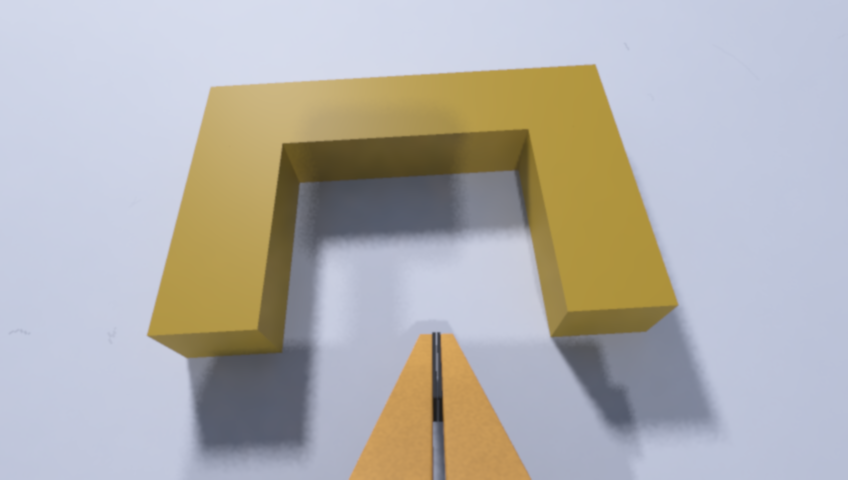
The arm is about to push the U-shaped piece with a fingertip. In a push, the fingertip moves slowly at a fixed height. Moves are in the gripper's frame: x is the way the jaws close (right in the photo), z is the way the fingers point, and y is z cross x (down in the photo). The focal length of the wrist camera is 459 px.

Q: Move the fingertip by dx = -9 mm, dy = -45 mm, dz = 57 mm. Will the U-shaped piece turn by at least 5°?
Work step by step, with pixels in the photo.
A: The push goes from [436, 343] to [403, 117].
In the photo, it goes mostly up.
The center of mass is at [408, 175]. Projected to the push's height, it's at [408, 180].
The push's line passes through the center of mass.
Pushing up, through the center of mass, slides it with almost no turn.
Answer: No.
